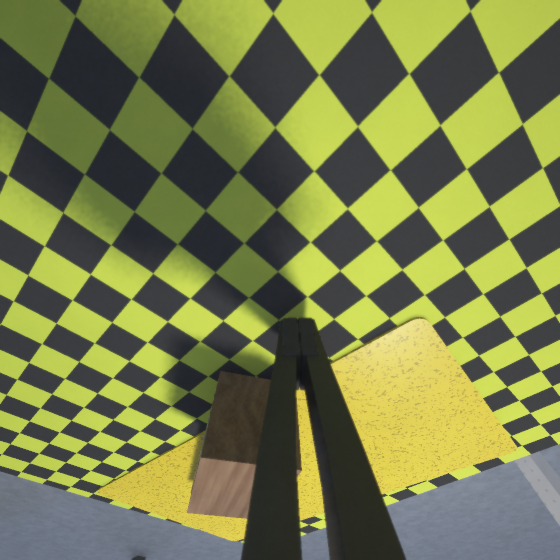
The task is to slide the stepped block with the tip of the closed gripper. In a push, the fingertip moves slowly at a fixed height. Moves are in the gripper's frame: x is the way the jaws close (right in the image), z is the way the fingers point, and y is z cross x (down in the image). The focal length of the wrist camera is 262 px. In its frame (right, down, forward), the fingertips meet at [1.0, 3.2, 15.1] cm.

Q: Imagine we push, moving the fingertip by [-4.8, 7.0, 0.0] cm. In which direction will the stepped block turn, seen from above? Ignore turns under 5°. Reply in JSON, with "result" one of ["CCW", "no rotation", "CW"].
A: {"result": "CCW"}

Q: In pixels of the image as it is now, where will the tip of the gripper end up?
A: [226, 409]

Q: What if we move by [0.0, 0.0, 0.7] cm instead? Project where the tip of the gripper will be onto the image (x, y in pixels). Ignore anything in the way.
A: [296, 327]
